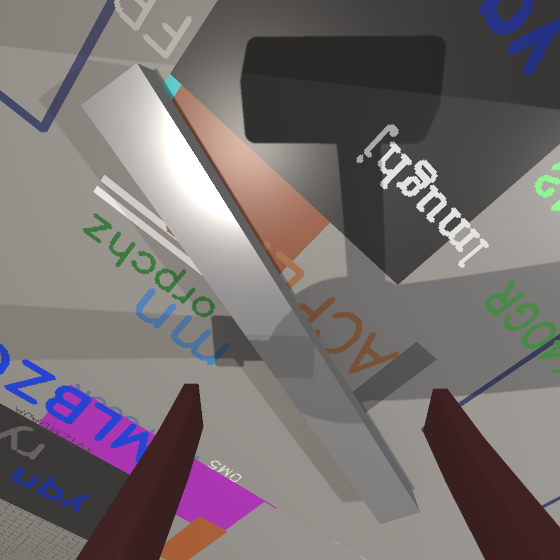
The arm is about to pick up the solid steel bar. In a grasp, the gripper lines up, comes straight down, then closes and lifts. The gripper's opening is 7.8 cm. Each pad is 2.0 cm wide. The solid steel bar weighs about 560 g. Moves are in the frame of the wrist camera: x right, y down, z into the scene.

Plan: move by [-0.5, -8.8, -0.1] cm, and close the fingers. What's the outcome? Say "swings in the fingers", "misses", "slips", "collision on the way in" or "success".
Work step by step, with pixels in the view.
Open fingertips: [187, 150] and [416, 152]
Their height above the table: 0.7 cm
Way in: a finger hits the solid steel bar at [184, 182].
Answer: collision on the way in

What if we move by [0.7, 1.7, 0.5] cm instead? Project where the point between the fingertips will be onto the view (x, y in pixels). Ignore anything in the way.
[332, 450]

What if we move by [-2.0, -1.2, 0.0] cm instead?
[255, 374]

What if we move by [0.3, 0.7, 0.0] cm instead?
[323, 428]
